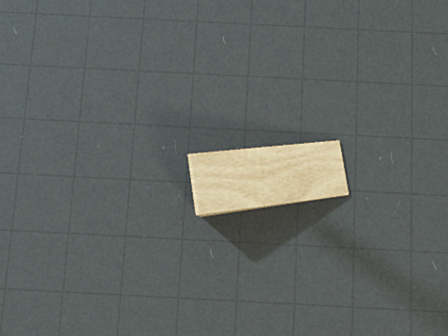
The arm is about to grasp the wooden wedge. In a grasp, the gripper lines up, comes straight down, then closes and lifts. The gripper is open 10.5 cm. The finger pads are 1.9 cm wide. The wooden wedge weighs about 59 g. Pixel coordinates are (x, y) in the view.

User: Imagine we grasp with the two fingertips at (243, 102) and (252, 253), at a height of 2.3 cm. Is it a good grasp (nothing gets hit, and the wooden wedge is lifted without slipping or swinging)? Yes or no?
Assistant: Yes
